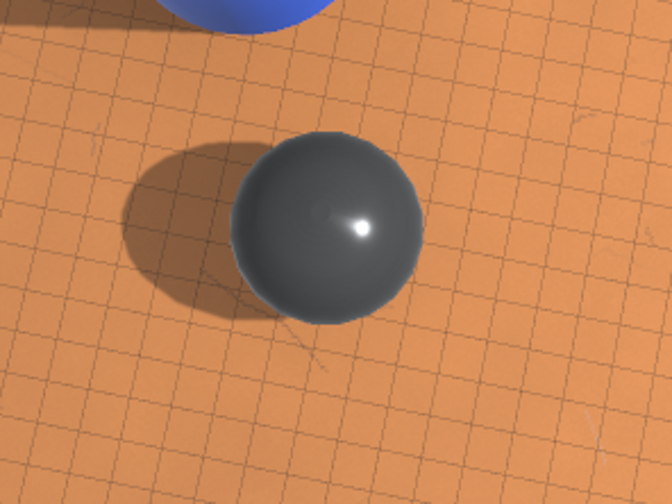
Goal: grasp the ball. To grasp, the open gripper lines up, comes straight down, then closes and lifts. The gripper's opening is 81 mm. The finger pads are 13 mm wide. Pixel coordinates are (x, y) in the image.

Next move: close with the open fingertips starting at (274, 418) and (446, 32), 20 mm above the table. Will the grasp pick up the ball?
Yes
